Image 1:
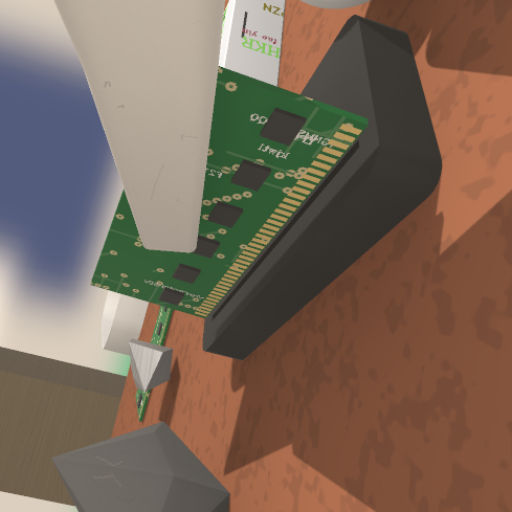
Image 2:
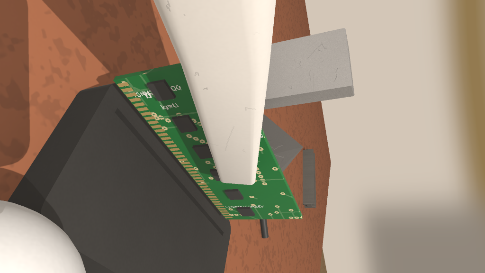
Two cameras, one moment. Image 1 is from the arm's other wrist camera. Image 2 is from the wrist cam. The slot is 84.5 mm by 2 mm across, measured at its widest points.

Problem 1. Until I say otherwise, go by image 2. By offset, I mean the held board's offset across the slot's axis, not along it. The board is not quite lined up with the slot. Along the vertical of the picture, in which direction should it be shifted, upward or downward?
Downward
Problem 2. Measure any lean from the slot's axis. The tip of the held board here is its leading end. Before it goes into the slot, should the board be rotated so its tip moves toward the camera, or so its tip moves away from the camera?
It should be rotated so its tip moves toward the camera.
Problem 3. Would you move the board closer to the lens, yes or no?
No
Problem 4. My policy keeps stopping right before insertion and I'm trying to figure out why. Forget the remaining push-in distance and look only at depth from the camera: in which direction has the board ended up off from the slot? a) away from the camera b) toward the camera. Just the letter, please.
b
